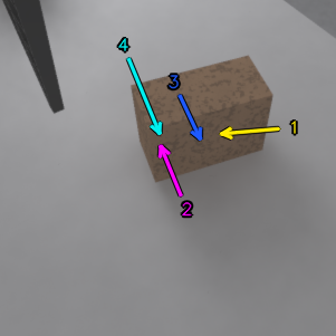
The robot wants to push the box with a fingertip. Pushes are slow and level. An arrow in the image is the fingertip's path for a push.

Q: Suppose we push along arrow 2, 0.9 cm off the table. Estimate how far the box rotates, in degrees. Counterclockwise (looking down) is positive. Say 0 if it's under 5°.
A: -38
